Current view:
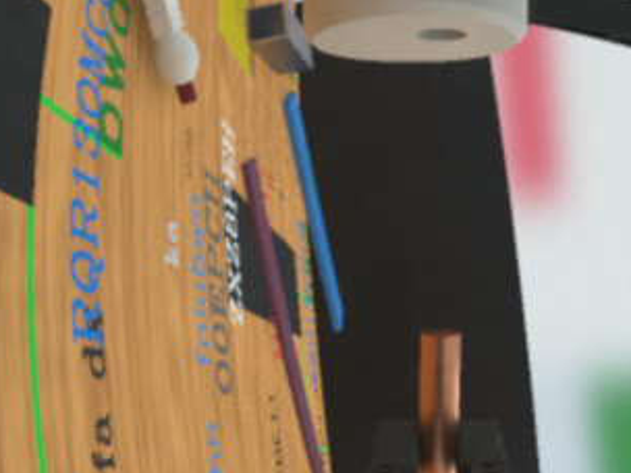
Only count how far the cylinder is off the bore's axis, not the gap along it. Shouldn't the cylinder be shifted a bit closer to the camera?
Yes
